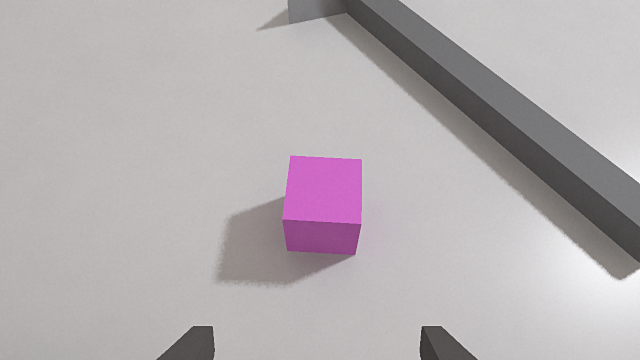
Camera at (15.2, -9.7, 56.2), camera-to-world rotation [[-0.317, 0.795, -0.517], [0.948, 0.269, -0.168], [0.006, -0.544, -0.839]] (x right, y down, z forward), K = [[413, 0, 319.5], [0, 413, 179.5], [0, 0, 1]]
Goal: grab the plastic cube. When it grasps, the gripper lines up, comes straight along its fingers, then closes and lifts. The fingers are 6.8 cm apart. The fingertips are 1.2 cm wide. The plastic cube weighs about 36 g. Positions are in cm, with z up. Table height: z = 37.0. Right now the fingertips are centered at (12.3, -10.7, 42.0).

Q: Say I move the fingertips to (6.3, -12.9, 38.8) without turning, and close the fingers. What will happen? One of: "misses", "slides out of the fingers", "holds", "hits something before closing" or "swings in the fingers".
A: holds

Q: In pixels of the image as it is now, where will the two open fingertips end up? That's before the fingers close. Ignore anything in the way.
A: (242, 212) and (384, 212)

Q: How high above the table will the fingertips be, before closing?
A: 1.8 cm
